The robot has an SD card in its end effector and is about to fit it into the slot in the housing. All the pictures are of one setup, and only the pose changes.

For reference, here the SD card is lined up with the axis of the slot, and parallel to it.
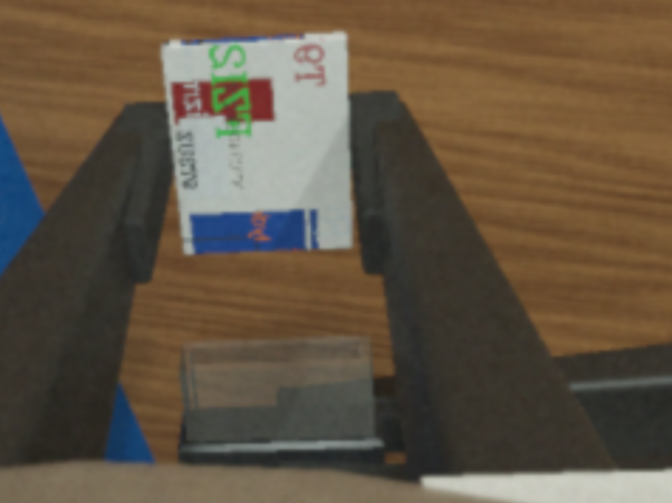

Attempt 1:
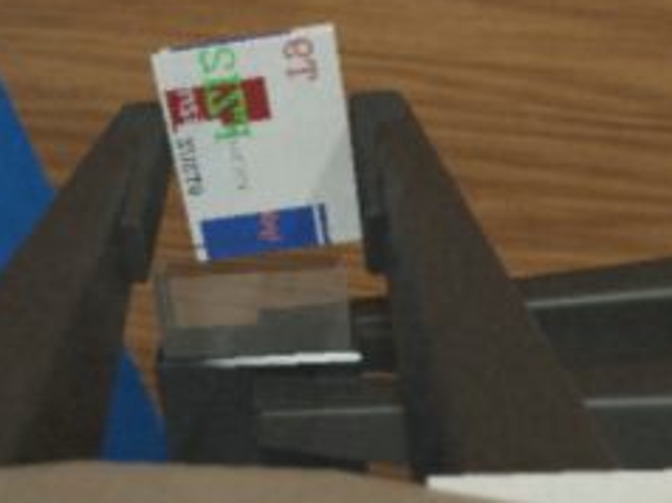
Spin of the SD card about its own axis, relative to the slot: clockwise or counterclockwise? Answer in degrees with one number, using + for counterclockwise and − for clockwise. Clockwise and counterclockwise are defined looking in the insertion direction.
1

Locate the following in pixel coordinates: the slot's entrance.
[249, 265]

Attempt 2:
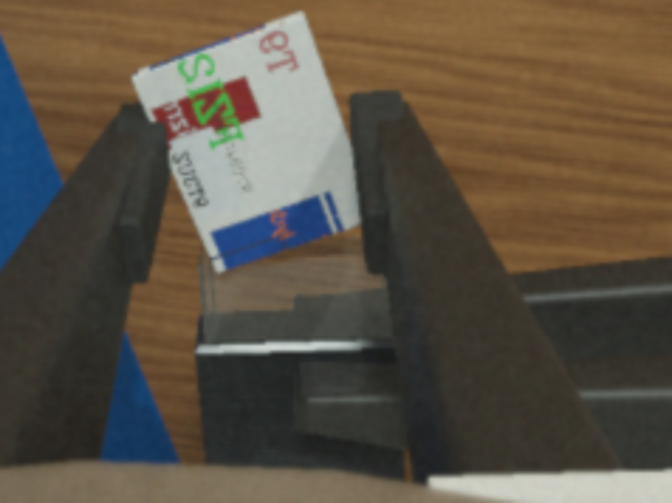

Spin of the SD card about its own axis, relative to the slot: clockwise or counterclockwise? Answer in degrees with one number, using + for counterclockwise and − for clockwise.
4

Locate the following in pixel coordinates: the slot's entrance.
[296, 250]

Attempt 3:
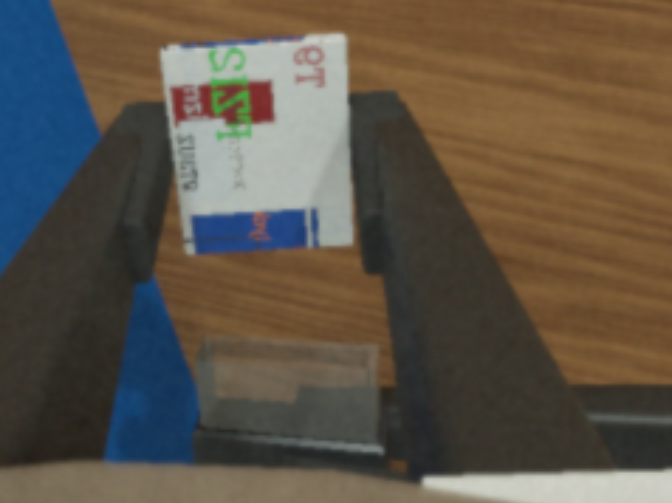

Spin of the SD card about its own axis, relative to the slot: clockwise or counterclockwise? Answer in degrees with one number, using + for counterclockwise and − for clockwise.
11

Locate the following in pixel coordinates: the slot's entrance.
[286, 353]

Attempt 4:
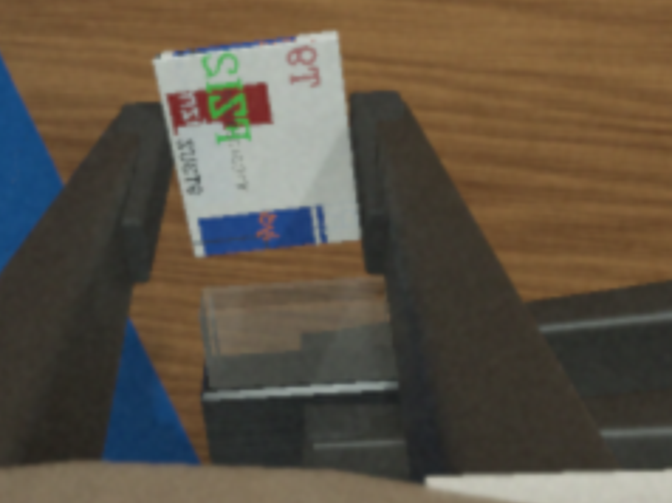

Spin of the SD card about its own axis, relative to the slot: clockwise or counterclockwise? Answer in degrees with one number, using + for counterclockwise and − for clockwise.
0

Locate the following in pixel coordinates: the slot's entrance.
[297, 295]

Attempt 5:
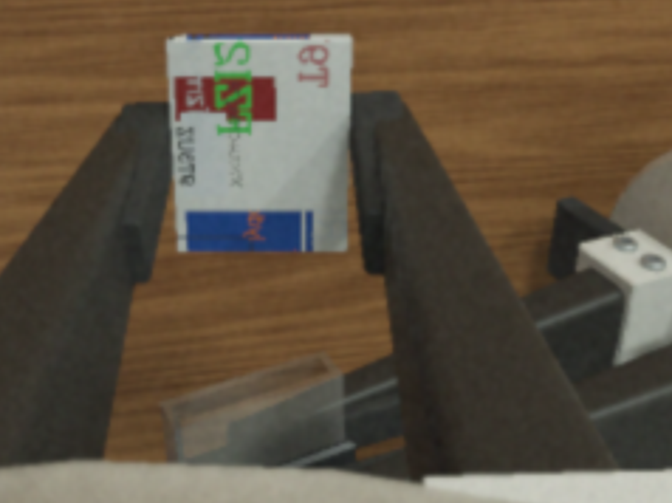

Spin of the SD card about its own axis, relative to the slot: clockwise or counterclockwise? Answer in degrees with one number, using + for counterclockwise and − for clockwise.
-25

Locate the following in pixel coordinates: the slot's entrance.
[252, 388]
